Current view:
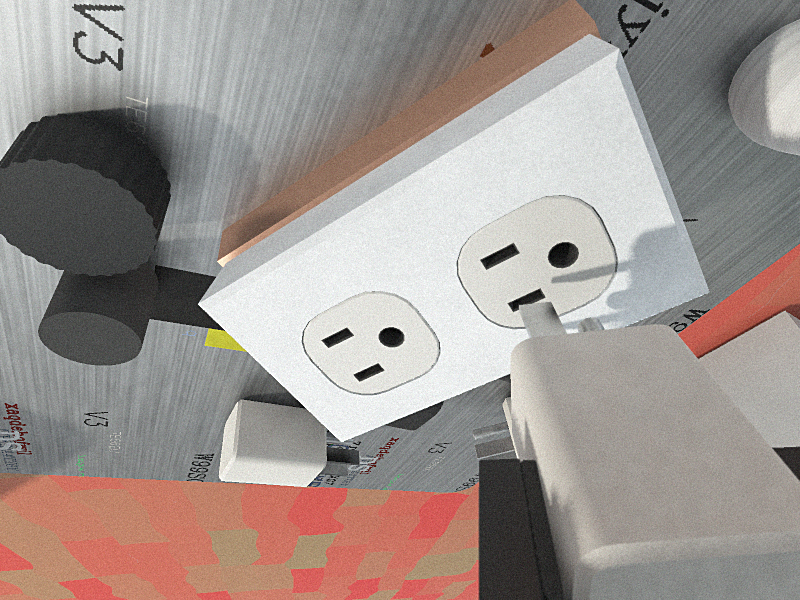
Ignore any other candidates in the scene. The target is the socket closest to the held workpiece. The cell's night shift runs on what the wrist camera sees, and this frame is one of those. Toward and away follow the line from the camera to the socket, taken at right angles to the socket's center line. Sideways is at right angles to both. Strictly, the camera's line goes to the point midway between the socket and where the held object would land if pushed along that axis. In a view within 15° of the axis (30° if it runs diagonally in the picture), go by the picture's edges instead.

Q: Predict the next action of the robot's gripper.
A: Tilt the held workpiece's rear end 4° to the left, pivoting on its leading end. Roll it 25° anticlockwise, as seen from its rear end. Shift the held workpiece 0.6 mm to the left and 11.4 mm nearer to the camera. Then slide it straight in.
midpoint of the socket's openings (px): x=536, y=268
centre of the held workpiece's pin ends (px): x=559, y=328
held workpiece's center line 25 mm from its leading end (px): x=601, y=415
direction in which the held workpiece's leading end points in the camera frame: [0.00, -0.52, 0.86]
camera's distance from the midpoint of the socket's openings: 10.6 cm
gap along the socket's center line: 7.0 mm
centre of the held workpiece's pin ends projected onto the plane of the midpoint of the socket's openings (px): x=552, y=309
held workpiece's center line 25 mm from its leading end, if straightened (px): x=591, y=421
